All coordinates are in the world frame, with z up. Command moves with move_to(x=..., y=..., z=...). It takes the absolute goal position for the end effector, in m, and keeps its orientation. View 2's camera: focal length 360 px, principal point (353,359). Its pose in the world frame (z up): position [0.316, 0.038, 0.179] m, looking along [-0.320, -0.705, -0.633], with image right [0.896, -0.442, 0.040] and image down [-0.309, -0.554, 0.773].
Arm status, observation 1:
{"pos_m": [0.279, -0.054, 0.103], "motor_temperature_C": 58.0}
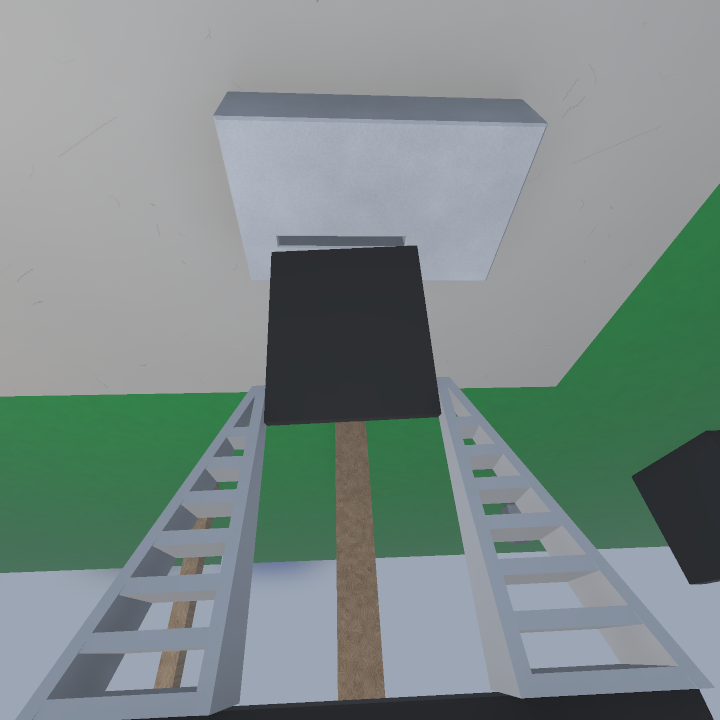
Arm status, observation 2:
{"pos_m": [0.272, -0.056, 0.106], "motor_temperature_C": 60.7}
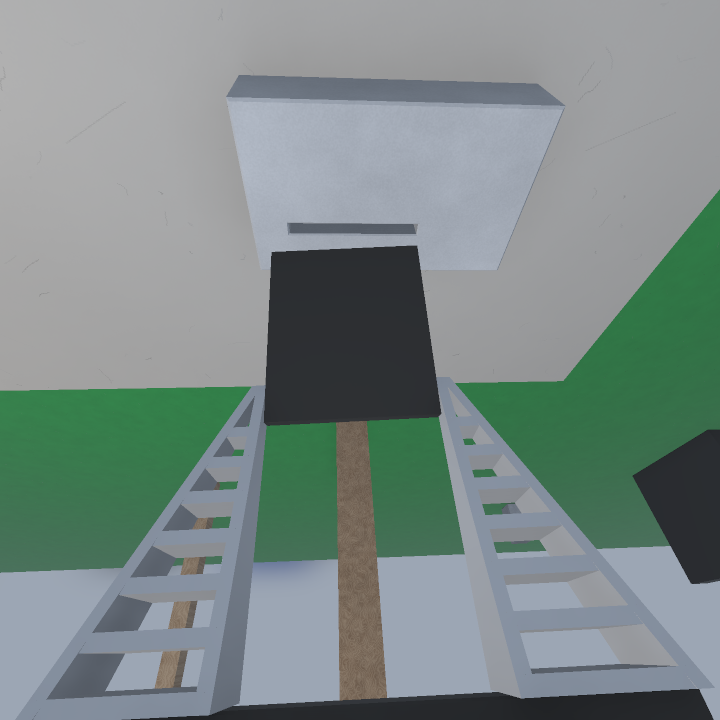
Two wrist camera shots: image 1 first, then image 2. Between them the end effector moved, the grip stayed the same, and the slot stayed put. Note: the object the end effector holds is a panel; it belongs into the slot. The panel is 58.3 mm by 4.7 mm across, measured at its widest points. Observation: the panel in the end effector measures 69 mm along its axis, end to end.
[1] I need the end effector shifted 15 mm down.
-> move_to(x=0.272, y=-0.056, z=0.091)
